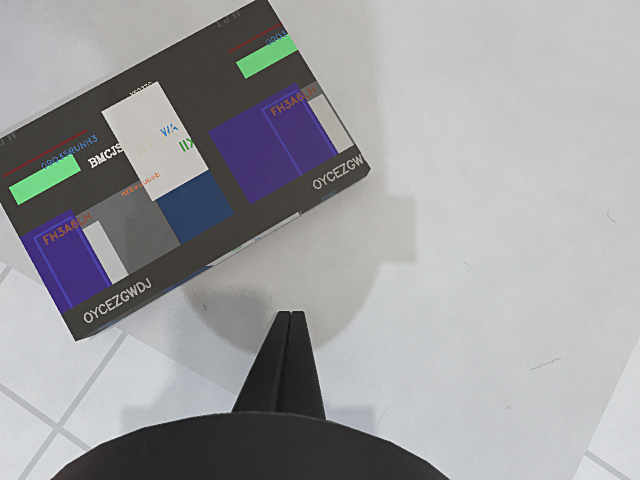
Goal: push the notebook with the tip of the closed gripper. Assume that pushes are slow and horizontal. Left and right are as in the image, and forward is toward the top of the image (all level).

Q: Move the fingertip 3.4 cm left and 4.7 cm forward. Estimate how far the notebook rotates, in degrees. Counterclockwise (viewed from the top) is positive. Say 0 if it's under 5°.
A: 0

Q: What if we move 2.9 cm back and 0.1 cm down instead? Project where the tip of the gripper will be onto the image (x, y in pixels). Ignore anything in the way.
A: (291, 394)
